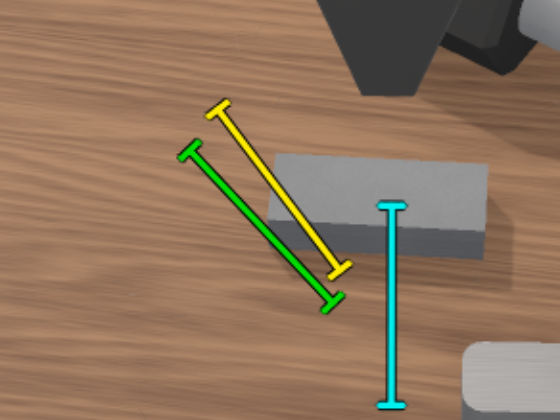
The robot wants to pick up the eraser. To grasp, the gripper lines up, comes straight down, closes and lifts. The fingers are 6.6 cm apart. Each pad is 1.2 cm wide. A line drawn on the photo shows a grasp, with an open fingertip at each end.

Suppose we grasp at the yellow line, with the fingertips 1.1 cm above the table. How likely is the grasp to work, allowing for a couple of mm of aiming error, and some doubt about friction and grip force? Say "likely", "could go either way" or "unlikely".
unlikely
